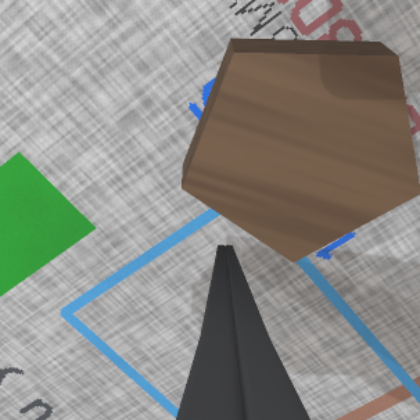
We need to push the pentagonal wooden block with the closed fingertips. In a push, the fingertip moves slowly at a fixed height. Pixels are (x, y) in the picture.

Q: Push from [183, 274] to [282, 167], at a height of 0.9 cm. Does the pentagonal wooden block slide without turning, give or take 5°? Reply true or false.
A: true
